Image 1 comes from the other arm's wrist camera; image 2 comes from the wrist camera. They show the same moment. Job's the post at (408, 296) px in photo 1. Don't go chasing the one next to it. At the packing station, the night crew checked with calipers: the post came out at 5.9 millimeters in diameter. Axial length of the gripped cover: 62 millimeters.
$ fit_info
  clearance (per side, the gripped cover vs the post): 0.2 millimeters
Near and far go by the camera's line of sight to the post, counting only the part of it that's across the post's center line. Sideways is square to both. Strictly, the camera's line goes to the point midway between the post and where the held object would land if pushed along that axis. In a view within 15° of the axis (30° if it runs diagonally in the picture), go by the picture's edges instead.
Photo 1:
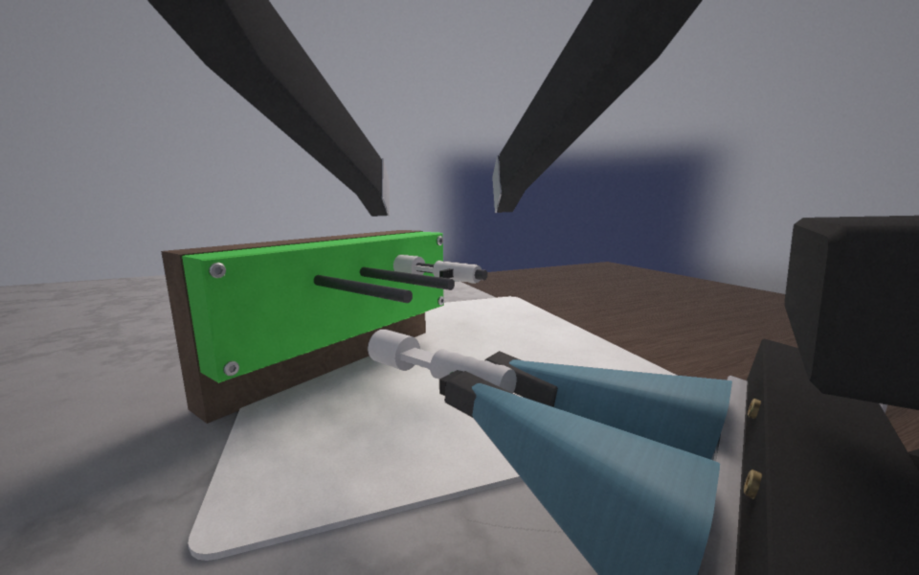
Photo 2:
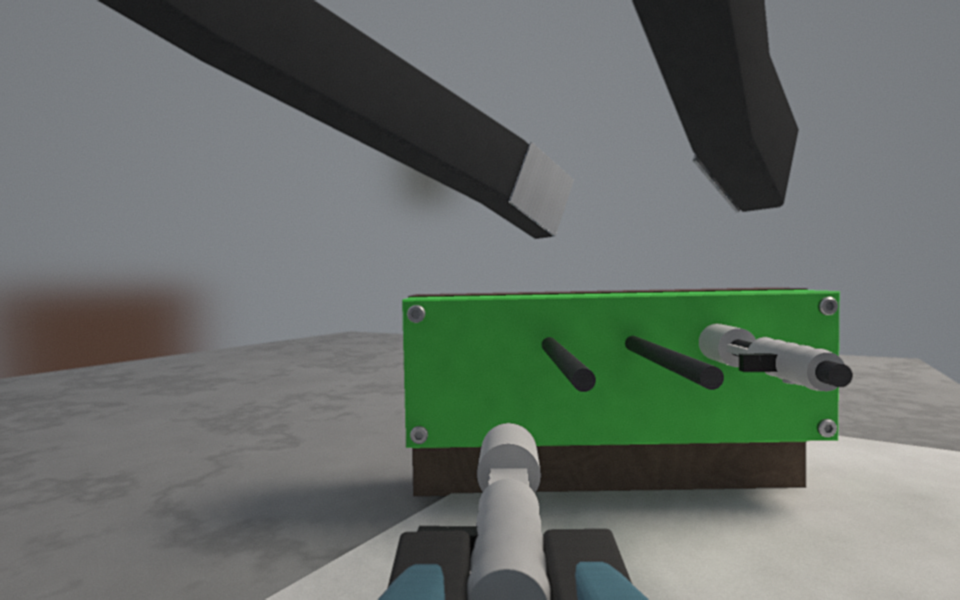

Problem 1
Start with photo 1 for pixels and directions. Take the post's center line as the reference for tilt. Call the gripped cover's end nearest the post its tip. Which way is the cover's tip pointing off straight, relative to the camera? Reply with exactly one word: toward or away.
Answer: away
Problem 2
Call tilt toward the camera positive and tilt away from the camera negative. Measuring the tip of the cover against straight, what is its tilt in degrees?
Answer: -3°
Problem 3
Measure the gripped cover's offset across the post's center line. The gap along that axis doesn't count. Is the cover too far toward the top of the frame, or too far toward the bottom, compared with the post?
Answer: Too far toward the bottom
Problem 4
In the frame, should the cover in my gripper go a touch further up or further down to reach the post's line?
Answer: up
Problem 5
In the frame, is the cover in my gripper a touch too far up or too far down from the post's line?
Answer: down
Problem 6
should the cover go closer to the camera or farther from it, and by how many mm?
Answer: farther from the camera, 11 mm
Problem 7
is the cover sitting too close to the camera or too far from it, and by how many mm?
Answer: too close to the camera, 11 mm
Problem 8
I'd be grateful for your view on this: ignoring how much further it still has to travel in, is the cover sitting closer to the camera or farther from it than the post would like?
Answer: closer
